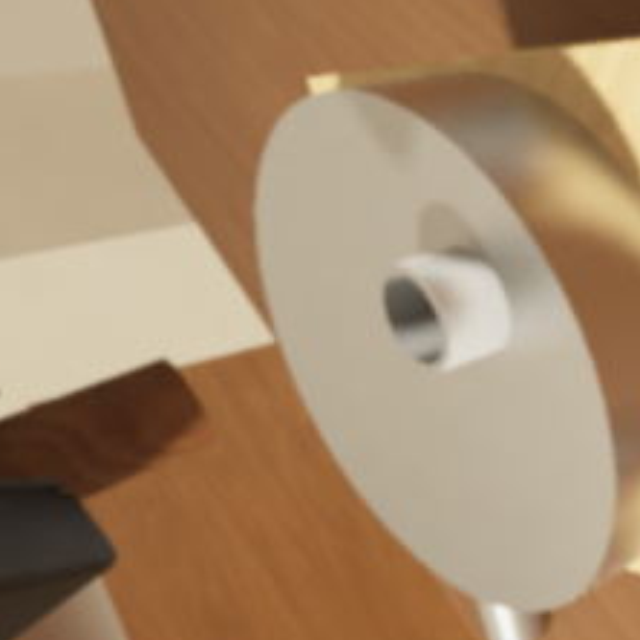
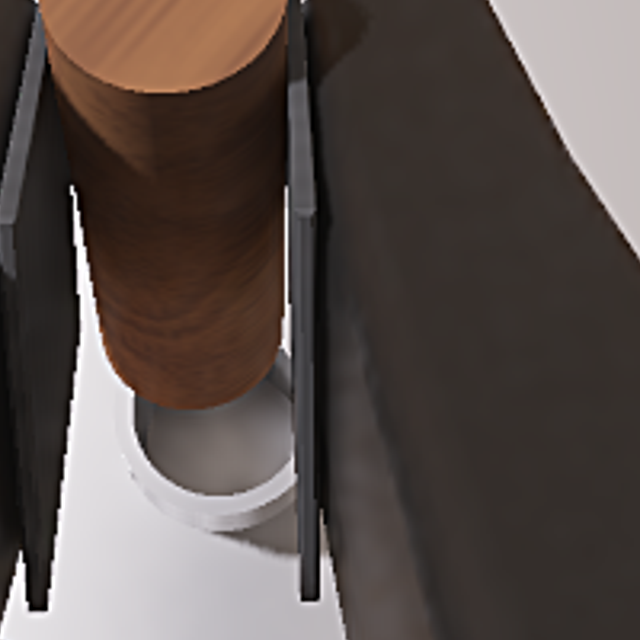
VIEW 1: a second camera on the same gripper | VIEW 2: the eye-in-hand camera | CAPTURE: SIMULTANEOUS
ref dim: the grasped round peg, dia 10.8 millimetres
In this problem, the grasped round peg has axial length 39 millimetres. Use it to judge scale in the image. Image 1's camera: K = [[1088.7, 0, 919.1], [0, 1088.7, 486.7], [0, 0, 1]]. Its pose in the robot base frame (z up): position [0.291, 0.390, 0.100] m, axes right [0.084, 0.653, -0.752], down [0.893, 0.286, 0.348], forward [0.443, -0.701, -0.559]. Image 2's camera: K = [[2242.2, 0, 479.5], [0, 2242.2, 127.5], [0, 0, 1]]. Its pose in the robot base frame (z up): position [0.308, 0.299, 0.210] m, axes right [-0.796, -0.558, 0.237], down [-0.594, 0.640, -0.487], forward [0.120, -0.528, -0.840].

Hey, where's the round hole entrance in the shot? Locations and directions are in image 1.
(412, 319)
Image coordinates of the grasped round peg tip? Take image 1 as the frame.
(188, 401)
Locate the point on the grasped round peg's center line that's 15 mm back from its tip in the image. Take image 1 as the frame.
(39, 460)
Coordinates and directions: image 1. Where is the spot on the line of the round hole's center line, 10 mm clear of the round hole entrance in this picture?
(342, 342)
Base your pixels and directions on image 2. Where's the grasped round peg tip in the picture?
(192, 323)
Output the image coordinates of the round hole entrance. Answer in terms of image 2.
(220, 408)
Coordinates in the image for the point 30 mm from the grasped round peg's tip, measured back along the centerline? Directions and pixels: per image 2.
(172, 85)
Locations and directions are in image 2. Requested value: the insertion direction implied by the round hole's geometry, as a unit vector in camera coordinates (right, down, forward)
[-0.09, 0.29, 0.95]
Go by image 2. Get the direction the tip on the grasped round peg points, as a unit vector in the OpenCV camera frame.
[-0.08, 0.45, 0.89]
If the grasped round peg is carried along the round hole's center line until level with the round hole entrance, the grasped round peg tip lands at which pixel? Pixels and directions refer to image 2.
(207, 407)
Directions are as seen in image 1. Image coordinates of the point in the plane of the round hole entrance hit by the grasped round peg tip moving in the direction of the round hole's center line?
(416, 325)
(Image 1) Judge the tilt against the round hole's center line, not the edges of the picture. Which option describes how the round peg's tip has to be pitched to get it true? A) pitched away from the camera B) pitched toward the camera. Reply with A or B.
A
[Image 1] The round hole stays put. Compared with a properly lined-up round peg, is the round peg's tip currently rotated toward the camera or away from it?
The tip is rotated 9° toward the camera.
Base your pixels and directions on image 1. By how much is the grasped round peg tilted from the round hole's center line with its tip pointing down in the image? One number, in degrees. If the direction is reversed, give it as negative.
-4
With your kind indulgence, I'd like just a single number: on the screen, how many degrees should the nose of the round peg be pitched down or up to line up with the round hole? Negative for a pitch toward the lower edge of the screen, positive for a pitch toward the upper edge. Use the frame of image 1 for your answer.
-4°
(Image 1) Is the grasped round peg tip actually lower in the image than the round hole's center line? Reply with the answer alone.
yes
